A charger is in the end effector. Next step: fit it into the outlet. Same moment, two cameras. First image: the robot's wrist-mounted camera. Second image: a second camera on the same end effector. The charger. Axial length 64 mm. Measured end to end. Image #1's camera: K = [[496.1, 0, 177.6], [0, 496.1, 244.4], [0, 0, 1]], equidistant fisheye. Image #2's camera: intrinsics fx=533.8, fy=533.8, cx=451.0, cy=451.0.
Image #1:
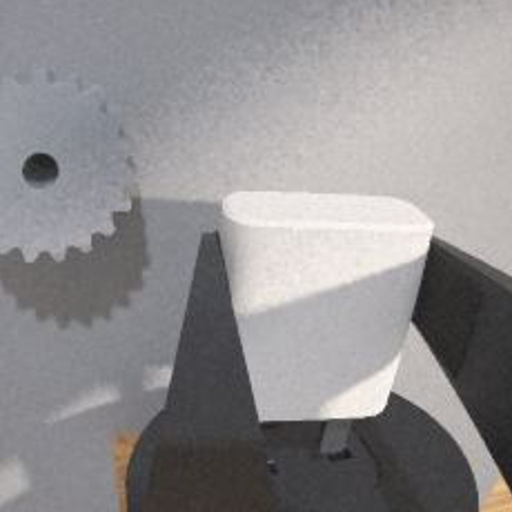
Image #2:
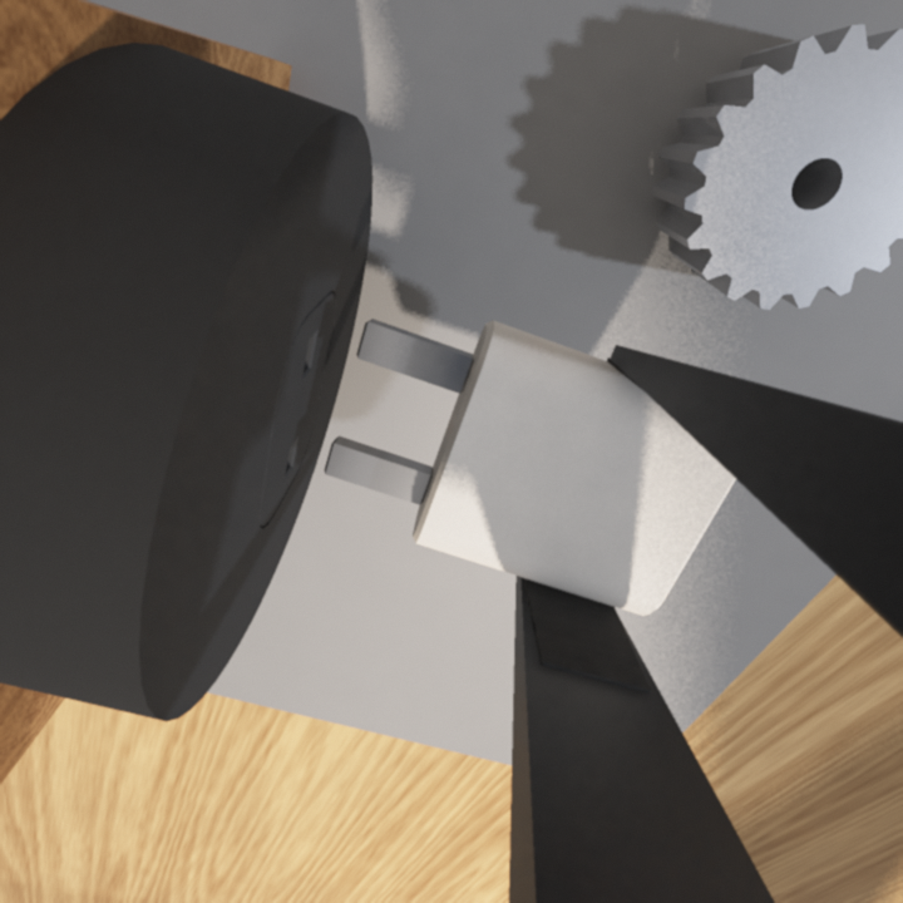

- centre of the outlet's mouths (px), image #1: (302, 461)
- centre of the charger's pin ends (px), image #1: (287, 450)
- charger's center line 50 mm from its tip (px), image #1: (320, 274)
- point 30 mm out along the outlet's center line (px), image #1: (319, 373)
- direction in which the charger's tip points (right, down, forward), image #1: [-0.02, 0.92, 0.39]
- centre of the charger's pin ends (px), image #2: (345, 398)
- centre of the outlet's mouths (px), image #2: (300, 410)
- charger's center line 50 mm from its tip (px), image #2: (611, 488)
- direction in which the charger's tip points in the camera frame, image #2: [-0.94, -0.32, -0.08]
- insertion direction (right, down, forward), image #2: [-0.95, -0.29, -0.10]
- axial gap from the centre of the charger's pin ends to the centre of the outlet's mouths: 8 mm
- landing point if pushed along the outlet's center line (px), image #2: (302, 385)
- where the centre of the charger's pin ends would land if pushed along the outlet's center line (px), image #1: (283, 470)

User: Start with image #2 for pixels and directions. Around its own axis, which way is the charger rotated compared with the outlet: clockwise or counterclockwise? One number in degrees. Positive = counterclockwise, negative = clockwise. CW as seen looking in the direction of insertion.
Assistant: -10

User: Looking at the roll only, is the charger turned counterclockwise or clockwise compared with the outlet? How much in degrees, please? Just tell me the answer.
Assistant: clockwise, 10 deg

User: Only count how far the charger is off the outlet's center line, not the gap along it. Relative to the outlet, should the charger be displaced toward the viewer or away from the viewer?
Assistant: Away from the viewer

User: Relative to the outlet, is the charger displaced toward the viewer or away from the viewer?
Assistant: Toward the viewer

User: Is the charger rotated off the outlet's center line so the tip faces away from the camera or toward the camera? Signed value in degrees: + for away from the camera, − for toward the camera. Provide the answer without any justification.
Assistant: 1

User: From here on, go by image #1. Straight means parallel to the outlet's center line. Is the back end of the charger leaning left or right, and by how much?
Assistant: Right, 2°
